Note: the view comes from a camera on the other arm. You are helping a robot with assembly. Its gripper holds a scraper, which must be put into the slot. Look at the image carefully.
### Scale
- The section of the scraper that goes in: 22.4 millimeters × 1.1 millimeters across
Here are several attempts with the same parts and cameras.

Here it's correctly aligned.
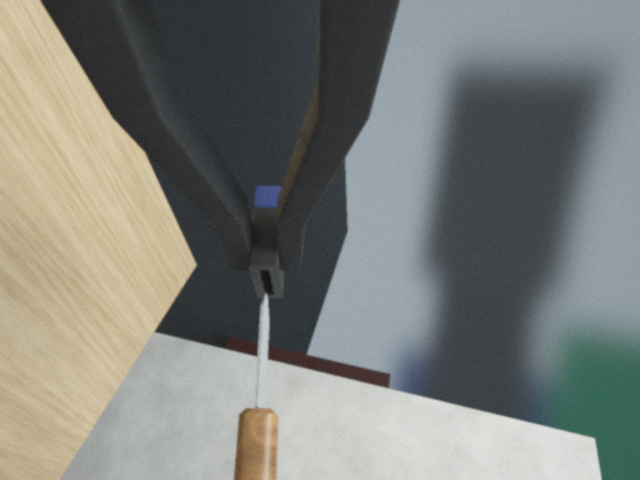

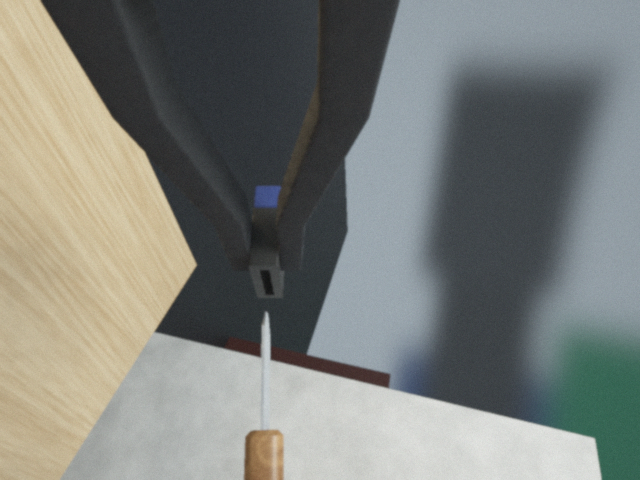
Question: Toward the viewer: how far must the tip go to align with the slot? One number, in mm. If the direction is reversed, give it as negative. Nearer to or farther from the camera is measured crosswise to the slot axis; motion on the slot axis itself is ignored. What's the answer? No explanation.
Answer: 3.8
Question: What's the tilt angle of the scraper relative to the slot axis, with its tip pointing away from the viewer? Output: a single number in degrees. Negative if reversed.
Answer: -4
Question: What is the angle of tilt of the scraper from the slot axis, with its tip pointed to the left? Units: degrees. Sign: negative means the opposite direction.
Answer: 2
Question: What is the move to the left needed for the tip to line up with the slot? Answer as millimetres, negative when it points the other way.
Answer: 0.5
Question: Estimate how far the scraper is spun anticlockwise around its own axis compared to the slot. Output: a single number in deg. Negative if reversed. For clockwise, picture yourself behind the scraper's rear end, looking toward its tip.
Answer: 0
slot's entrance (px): (267, 283)
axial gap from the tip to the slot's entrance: 11.9 mm
